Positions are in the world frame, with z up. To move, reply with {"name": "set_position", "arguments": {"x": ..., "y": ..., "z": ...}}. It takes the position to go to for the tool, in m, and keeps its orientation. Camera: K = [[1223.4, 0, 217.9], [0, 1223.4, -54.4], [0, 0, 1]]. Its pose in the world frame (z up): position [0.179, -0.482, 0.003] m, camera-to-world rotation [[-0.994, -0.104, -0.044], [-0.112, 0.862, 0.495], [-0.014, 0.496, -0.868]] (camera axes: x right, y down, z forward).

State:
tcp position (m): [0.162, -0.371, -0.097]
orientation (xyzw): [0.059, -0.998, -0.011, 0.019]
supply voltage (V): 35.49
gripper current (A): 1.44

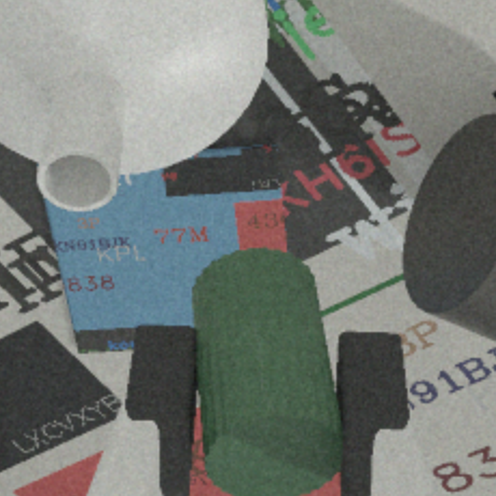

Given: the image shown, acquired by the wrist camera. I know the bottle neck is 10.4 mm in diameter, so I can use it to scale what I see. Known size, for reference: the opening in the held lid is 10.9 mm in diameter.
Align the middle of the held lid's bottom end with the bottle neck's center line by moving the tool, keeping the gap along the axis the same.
{"name": "set_position", "arguments": {"x": 0.185, "y": -0.376, "z": -0.097}}
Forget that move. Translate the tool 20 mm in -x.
{"name": "set_position", "arguments": {"x": 0.142, "y": -0.371, "z": -0.097}}
